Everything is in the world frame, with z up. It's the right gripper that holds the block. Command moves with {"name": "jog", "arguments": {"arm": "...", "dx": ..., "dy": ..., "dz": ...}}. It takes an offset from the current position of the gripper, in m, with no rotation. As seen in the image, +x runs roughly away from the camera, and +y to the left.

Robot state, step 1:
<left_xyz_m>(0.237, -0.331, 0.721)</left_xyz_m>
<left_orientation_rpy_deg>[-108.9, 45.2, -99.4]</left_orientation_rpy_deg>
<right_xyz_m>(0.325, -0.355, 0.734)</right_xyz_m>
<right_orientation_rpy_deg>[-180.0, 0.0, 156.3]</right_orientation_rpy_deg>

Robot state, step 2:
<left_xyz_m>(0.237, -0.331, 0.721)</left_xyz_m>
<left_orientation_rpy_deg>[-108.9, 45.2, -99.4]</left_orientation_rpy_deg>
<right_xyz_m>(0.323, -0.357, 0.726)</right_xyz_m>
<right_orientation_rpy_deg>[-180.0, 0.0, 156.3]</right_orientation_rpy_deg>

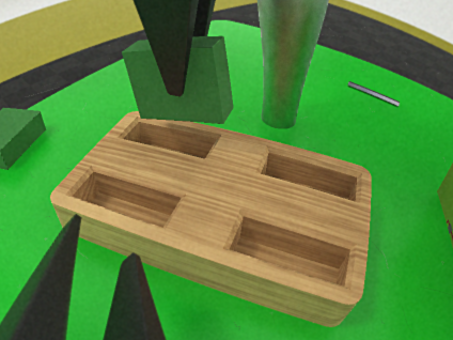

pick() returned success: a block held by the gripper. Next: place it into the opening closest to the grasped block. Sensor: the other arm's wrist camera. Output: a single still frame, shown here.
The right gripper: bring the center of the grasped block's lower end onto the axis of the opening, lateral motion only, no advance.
{"name": "jog", "arguments": {"arm": "right", "dx": 0.001, "dy": 0.009, "dz": 0.000}}
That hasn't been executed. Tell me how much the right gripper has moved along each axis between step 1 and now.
(-0.002, -0.002, -0.008)
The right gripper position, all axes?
(0.323, -0.357, 0.726)
